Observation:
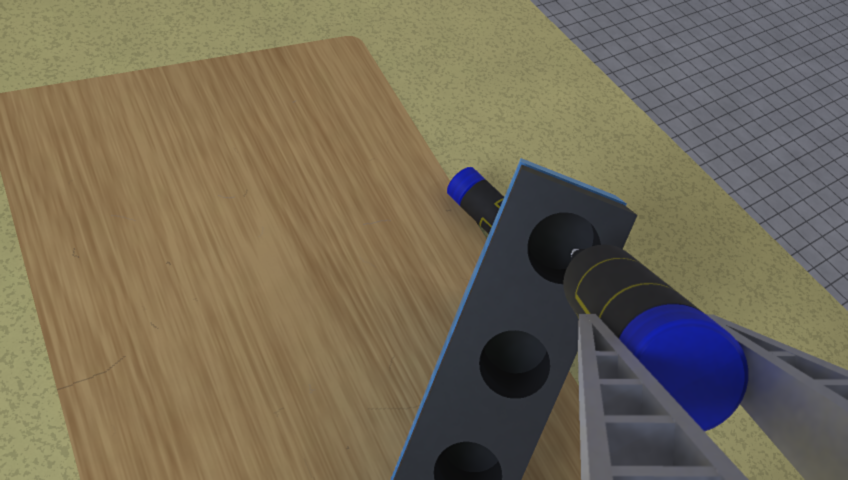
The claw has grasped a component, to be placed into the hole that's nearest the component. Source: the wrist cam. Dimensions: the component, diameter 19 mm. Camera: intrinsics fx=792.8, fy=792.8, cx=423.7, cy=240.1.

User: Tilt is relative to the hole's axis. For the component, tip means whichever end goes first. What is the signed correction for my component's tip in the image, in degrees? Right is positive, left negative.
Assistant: 5°
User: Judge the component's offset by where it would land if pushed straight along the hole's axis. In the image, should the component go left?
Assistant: Yes
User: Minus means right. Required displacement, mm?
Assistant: 2.9 mm
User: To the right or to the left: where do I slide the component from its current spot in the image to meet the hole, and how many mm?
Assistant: To the left, 2.9 mm
